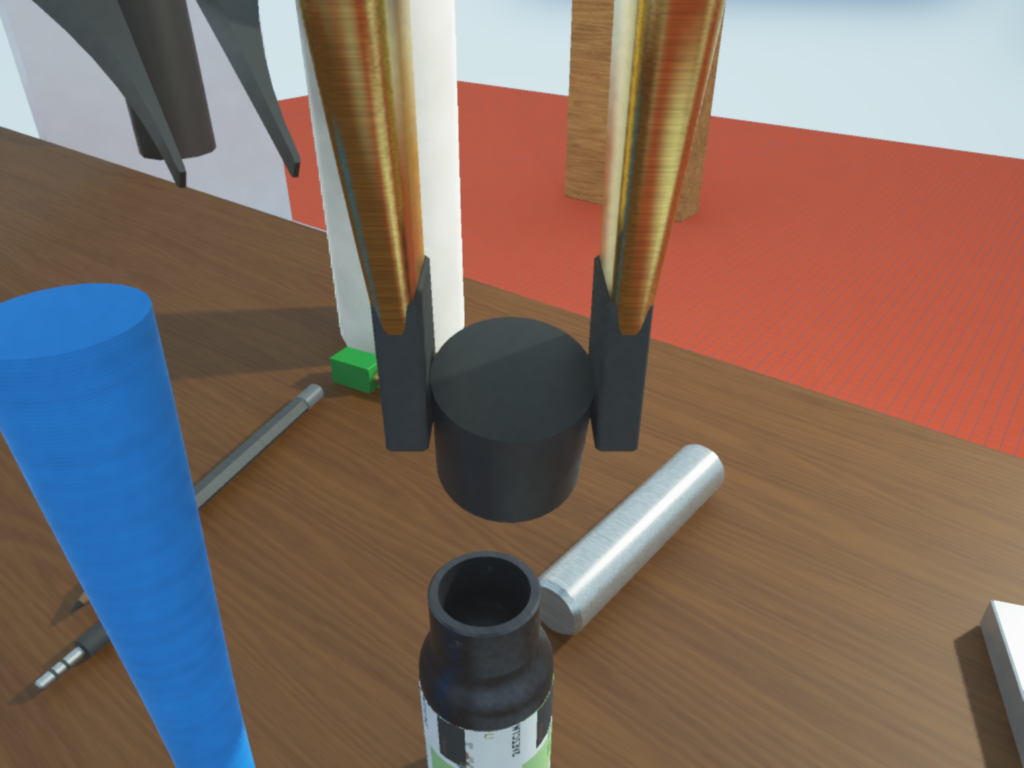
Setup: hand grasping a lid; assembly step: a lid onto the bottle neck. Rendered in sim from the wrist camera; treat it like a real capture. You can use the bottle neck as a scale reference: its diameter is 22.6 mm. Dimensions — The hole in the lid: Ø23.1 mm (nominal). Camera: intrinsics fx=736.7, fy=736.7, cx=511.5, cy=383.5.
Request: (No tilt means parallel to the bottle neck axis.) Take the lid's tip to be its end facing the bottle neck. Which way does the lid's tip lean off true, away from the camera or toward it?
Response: Away

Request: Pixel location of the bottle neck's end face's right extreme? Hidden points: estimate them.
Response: (538, 588)

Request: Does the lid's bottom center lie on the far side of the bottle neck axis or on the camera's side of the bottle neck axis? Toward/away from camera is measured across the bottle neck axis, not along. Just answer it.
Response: Far side

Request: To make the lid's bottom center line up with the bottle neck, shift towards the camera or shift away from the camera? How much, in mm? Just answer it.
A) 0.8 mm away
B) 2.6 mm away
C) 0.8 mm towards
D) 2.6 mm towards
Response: D

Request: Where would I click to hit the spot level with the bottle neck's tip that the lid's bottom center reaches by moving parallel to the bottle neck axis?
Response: (508, 579)

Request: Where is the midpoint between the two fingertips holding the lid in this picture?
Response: (511, 419)

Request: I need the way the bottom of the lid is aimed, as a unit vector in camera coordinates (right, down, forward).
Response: [-0.04, 0.65, 0.76]

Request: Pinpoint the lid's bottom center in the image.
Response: (508, 460)

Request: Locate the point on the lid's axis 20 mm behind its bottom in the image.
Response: (512, 389)

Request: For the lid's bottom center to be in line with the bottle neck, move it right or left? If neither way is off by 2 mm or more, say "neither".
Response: Left

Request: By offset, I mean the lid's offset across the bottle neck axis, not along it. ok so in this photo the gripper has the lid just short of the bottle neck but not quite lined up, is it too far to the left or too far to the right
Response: too far to the right

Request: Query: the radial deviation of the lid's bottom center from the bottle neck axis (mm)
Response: 5.5 mm
